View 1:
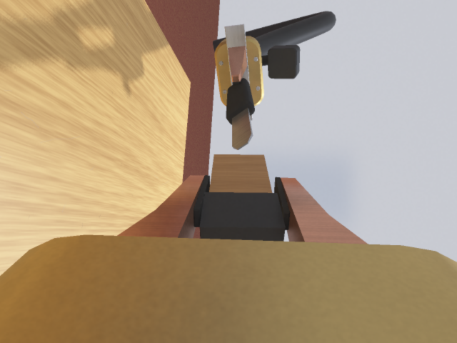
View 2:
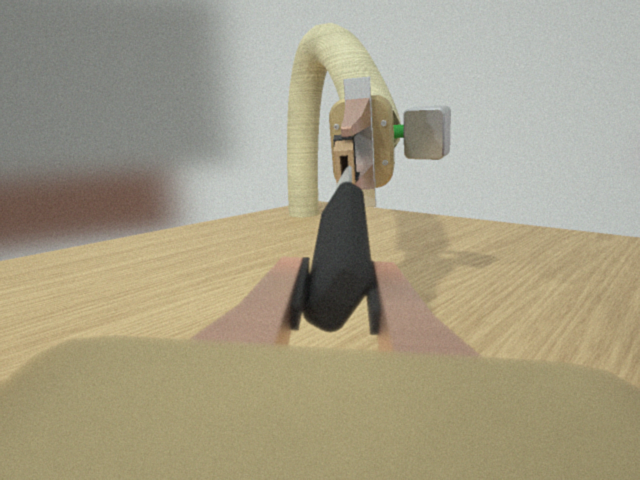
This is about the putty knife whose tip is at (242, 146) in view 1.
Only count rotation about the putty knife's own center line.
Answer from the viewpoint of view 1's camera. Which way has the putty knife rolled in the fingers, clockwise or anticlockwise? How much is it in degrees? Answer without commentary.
Anticlockwise, 29 deg
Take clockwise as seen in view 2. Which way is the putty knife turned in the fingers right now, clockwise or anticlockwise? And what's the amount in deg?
Clockwise, 29 deg
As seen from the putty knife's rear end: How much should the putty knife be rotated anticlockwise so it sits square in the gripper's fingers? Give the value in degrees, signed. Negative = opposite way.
29
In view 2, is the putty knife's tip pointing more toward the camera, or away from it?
Away
